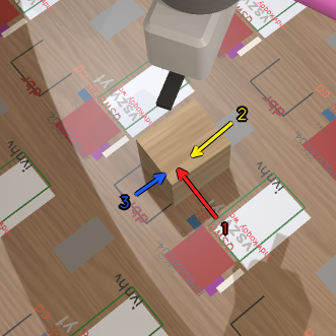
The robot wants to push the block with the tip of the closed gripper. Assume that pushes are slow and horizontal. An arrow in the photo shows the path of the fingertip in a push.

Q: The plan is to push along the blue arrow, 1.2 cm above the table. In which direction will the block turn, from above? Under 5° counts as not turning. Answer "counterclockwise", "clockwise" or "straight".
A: straight
